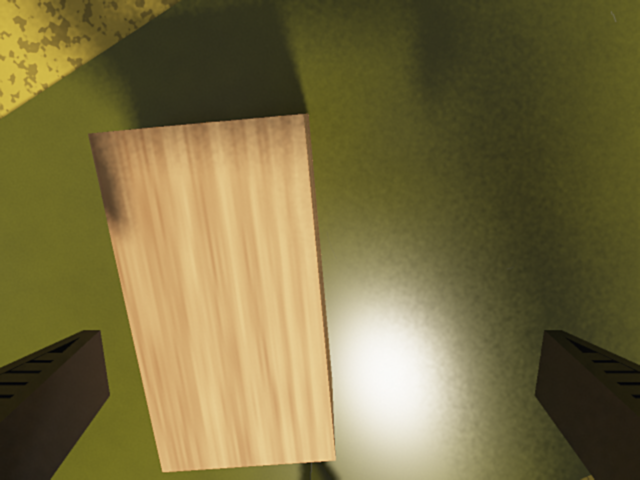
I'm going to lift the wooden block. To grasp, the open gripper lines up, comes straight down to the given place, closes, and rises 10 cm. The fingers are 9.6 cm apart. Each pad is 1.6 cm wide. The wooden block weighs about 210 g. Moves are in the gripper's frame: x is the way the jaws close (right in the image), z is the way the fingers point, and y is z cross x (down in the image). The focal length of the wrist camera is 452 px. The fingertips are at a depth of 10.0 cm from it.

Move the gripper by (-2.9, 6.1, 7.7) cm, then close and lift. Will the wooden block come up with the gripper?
Yes.

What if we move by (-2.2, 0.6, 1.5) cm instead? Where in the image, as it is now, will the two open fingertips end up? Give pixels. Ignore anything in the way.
(48, 353) and (422, 353)

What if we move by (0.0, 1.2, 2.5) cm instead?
(152, 352) and (491, 352)
